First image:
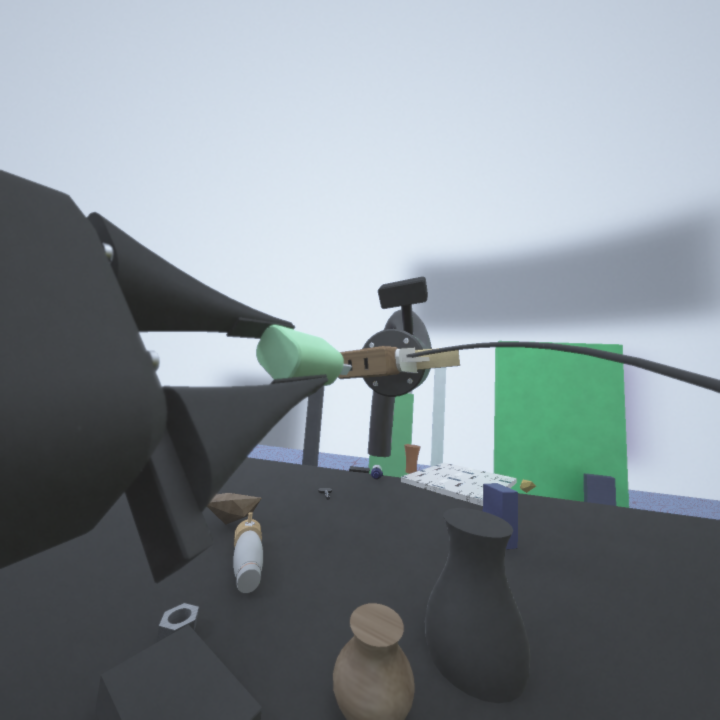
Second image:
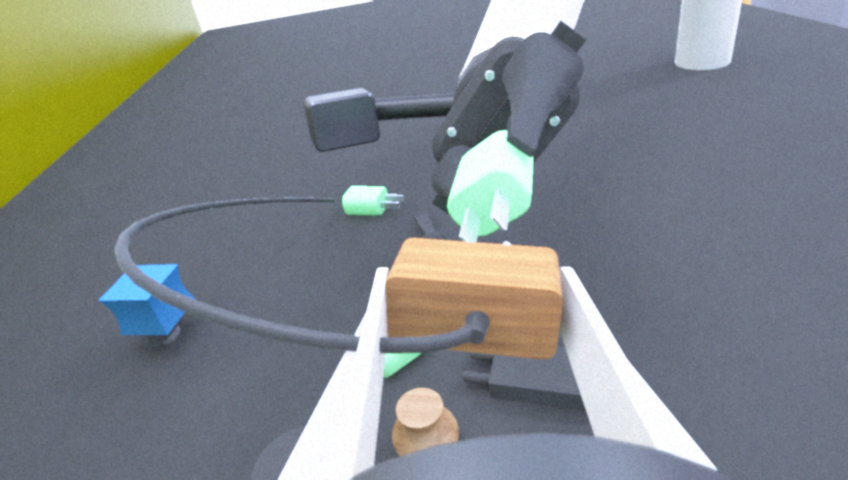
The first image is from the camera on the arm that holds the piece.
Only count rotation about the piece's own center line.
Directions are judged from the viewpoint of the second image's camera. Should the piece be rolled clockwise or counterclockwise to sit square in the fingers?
Counterclockwise

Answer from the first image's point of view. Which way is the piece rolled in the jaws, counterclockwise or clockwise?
Counterclockwise

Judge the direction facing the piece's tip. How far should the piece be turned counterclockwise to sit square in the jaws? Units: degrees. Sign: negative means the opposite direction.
17.6

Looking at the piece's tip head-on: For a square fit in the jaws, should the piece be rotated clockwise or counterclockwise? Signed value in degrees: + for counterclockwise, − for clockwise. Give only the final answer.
17.6
